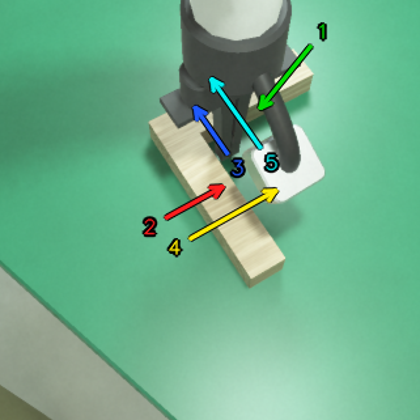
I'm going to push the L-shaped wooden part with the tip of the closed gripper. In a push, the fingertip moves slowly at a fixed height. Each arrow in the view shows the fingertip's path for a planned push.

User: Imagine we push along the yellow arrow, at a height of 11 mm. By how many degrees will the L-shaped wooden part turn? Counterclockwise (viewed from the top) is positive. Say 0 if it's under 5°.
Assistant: 32
